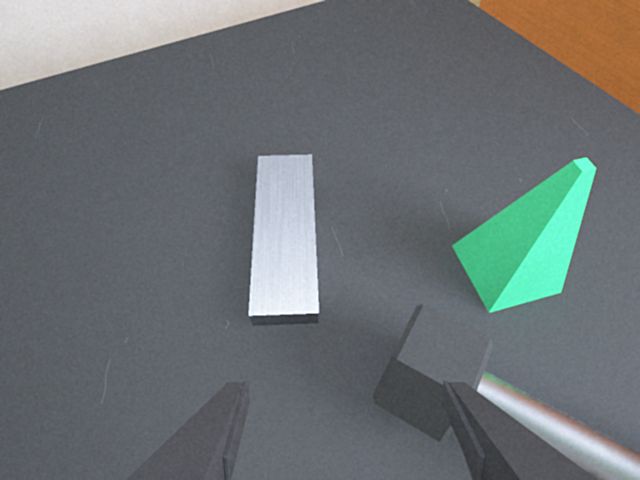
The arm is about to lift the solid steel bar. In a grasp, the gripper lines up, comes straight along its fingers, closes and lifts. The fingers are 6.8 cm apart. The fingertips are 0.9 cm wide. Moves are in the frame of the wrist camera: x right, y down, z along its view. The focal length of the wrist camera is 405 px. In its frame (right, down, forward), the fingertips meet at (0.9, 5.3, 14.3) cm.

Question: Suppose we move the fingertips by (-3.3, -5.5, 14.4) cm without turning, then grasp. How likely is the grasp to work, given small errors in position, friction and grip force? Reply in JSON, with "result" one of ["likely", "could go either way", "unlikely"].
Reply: {"result": "could go either way"}

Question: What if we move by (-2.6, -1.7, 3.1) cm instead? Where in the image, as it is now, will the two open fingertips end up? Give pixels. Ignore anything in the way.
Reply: (202, 323) and (360, 323)

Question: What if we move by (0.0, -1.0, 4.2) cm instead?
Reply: (265, 334) and (414, 334)
